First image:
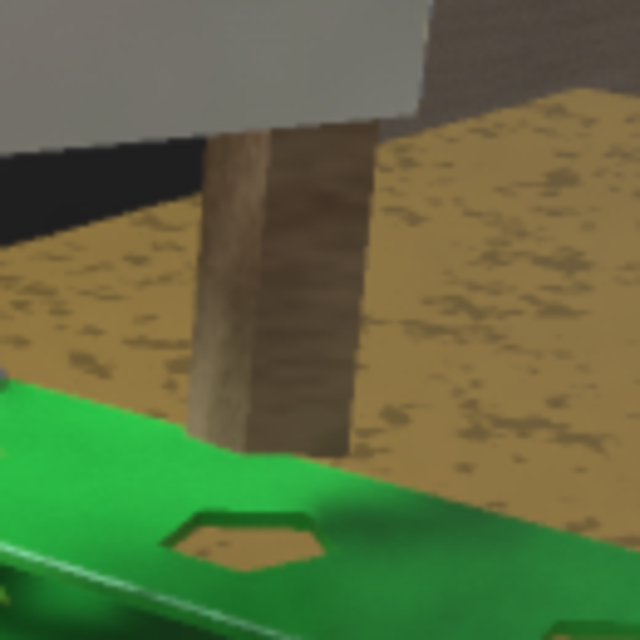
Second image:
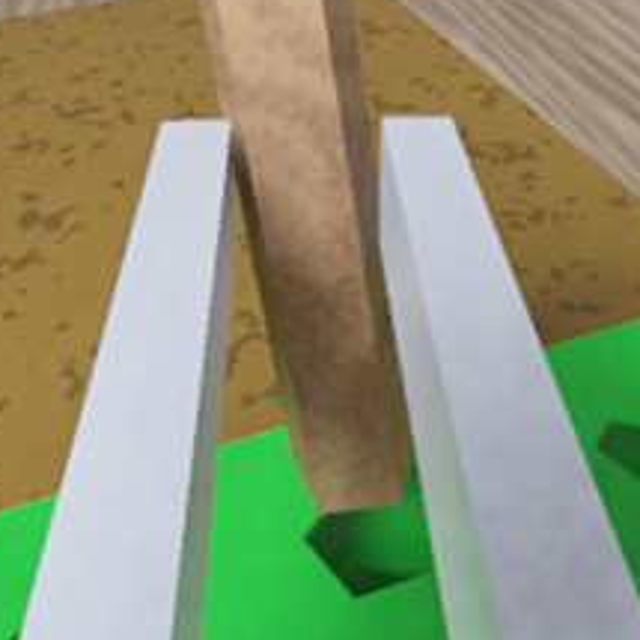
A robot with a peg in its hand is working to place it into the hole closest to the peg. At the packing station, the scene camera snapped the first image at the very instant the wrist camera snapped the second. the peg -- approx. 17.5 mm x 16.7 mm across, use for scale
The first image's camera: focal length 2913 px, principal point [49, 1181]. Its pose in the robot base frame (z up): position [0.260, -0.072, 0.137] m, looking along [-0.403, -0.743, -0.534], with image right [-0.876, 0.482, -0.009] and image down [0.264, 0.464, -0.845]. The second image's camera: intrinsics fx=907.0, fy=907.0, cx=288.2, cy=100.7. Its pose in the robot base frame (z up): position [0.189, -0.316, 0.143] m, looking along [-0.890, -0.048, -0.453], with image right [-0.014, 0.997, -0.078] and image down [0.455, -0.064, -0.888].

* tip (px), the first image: [275, 442]
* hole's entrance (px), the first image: [249, 537]
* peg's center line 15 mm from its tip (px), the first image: [288, 289]
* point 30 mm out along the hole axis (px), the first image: [258, 239]
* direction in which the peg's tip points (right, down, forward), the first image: [-0.05, 0.91, 0.41]
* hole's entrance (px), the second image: [372, 535]
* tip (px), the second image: [355, 467]
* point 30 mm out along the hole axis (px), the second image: [363, 371]
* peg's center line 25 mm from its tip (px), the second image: [328, 312]
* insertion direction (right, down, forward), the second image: [0.08, 0.89, 0.45]
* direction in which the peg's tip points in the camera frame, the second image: [0.16, 0.93, 0.34]
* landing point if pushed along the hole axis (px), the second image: [358, 511]
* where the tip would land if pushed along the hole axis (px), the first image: [272, 526]

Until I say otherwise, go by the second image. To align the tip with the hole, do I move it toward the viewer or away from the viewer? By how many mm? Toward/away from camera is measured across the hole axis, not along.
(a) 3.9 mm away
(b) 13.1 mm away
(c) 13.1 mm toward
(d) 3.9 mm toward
d

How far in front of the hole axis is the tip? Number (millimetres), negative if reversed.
-3.9

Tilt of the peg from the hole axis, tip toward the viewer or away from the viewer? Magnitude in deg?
7 deg toward

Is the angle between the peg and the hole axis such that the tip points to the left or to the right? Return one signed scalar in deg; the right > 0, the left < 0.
5

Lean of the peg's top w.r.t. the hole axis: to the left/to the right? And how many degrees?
5 deg left

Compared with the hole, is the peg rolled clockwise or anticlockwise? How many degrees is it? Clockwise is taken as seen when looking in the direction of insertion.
17 deg clockwise

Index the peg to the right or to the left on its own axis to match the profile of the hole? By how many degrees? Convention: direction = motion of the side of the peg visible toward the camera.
17 deg right

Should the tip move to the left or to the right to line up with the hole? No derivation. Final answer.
right
